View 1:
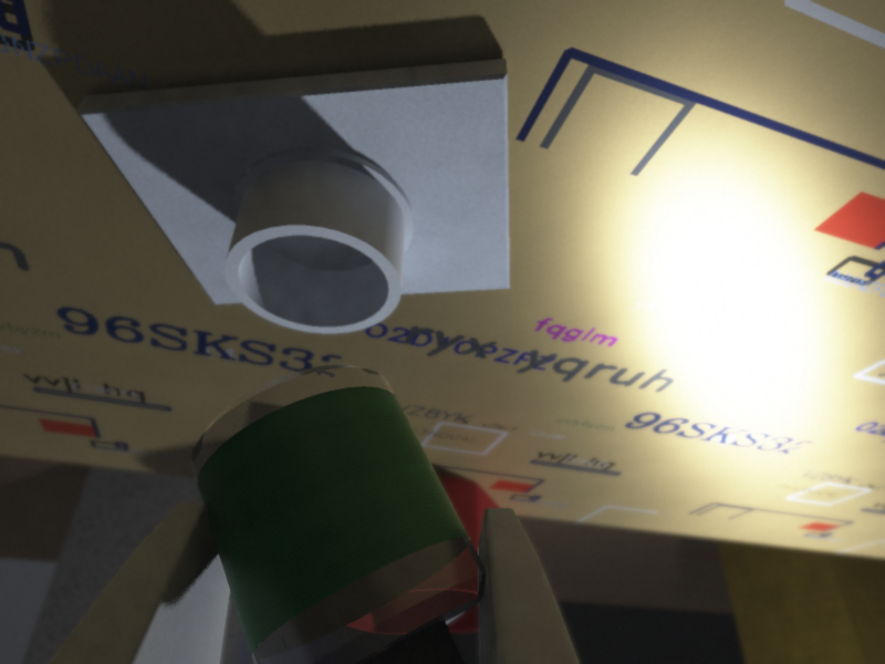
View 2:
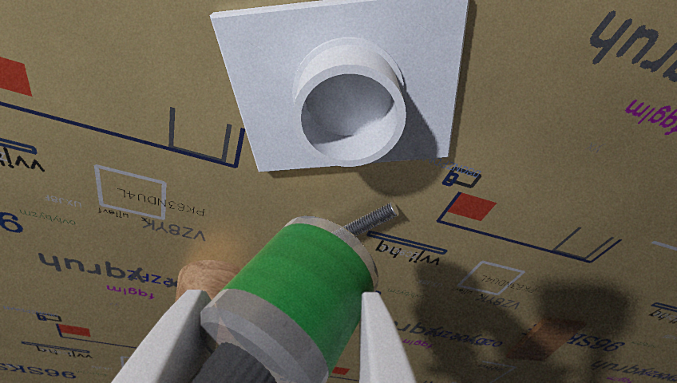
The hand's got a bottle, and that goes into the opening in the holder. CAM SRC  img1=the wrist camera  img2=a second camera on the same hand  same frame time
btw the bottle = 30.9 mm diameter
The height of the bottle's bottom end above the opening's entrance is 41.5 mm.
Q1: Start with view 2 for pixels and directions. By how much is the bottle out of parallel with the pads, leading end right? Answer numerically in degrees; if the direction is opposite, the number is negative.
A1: 28.1

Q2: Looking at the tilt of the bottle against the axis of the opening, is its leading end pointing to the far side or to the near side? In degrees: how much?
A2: far side, 4.1°

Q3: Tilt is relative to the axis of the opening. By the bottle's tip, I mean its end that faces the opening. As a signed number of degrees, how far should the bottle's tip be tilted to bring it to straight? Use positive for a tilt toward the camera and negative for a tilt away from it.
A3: +4.1°

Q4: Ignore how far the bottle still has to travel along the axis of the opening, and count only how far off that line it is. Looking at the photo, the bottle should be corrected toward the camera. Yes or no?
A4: Yes

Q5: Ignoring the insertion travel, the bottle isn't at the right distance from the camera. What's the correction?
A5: Bring it closer to the camera.

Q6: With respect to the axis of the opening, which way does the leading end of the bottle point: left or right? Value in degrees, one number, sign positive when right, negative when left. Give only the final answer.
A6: 28.0

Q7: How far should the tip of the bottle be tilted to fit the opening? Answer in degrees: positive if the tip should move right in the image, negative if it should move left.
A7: -28.0°
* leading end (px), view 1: (292, 417)
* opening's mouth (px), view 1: (314, 285)
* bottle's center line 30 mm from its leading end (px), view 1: (372, 608)
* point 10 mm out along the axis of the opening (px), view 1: (308, 323)
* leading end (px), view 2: (330, 256)
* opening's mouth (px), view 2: (349, 121)
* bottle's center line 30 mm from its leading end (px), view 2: (265, 345)
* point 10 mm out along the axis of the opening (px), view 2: (349, 136)
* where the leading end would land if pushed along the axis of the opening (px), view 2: (333, 169)
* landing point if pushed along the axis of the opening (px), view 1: (324, 220)
